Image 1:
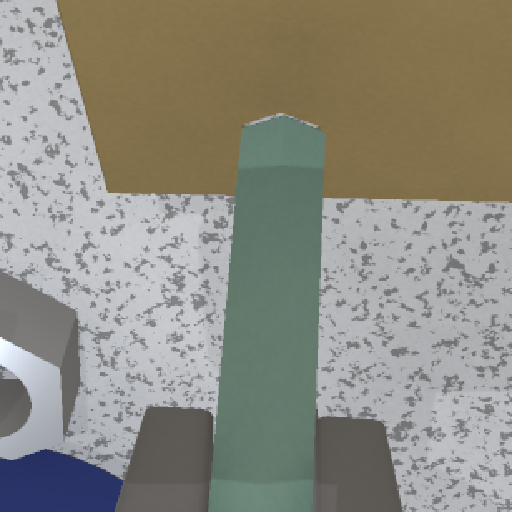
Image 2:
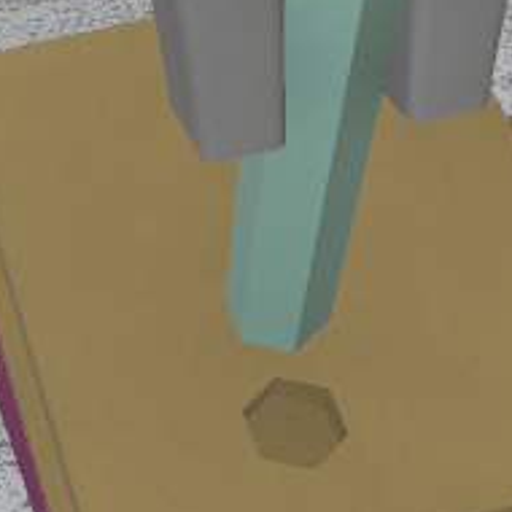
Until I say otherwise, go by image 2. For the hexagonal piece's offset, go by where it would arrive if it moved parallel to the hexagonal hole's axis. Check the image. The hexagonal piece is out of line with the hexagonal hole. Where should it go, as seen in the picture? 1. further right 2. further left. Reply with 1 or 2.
1
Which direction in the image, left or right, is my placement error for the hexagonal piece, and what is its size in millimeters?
Left, 4.7 mm
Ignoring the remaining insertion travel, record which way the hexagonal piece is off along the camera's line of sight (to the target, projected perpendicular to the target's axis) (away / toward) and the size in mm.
Away, 8.5 mm
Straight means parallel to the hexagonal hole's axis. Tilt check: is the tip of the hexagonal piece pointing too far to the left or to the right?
right
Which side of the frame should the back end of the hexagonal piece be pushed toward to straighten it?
Right
